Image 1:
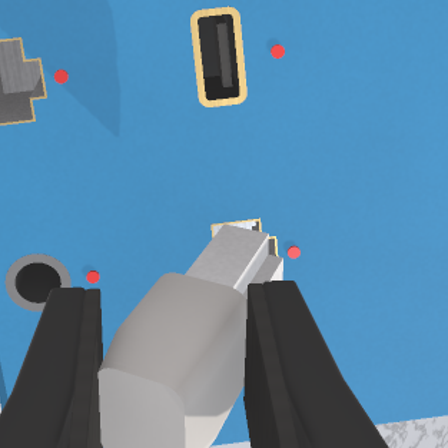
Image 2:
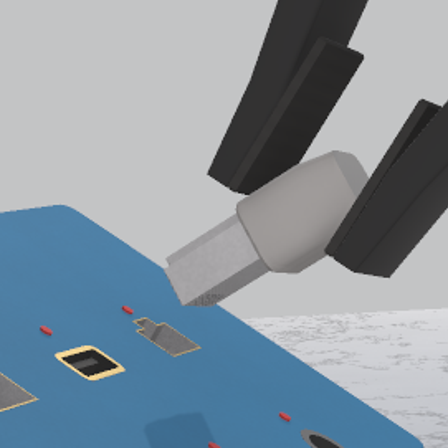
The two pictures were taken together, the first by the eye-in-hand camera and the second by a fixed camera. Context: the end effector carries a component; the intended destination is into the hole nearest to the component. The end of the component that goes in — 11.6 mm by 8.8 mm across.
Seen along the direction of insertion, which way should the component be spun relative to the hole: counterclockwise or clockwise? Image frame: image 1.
It should be spun counterclockwise.

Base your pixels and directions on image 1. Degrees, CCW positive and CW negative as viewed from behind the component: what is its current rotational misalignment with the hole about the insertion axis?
-6°

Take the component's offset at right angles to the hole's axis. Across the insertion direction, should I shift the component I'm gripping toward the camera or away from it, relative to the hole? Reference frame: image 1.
I should shift it away from the camera.

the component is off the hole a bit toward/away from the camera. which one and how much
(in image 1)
toward, 4.7 mm

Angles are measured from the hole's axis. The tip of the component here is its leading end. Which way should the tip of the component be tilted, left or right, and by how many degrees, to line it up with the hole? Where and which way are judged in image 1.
Left, 27 degrees

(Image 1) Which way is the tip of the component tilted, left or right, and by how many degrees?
Right, 27 degrees

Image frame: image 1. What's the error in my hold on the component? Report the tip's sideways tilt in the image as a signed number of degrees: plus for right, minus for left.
27°
